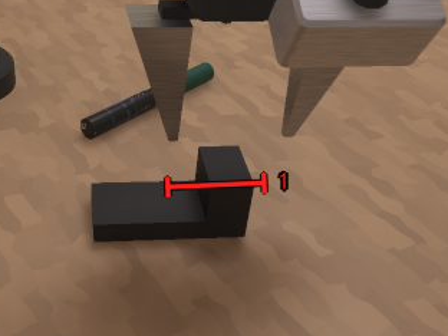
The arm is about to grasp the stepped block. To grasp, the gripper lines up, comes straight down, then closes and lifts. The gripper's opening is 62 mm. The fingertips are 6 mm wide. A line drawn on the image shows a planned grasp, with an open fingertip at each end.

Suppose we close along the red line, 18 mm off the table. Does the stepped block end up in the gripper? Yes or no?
Yes
